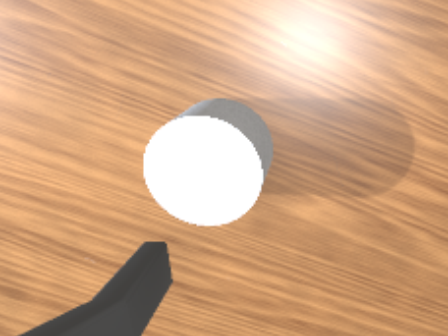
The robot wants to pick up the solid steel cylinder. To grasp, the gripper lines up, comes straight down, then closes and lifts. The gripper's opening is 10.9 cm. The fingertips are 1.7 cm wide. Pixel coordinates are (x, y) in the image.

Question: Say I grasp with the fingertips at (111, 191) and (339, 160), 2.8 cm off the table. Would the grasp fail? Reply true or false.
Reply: false
